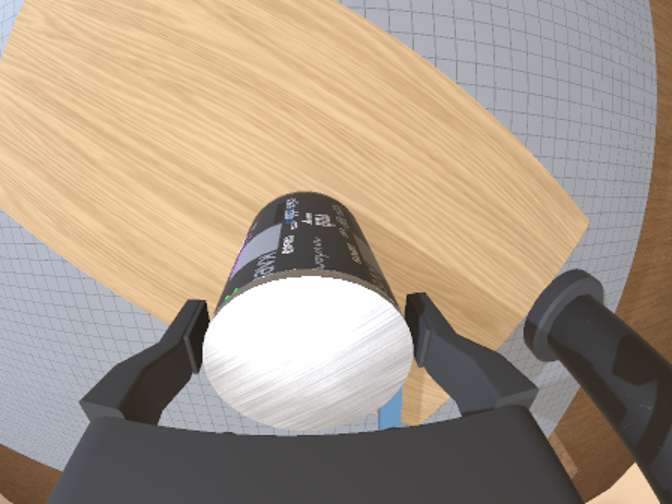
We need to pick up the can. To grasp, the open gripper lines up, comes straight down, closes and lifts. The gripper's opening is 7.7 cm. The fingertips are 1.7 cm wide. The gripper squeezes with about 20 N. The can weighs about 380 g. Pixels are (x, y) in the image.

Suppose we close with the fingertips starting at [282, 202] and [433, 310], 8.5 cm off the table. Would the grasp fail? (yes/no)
yes
